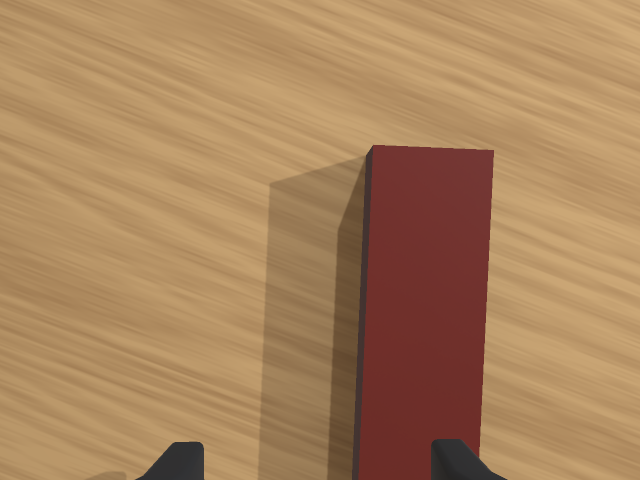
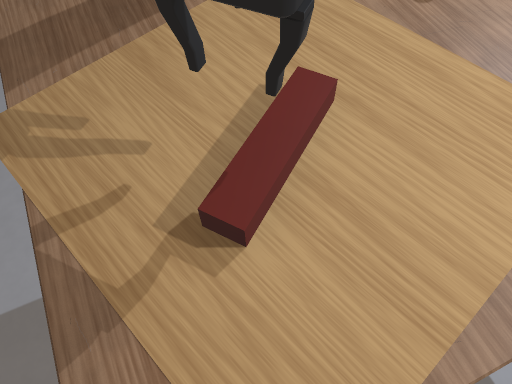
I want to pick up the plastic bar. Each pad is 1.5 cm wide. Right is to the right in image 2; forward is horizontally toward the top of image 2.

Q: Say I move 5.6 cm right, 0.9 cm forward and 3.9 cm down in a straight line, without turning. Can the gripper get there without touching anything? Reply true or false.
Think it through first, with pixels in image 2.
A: Path of the gripper's tip: (234, 77) to (299, 102)
Height above the table: 8.4 cm to 4.5 cm
Nothing is in the way.
Answer: true
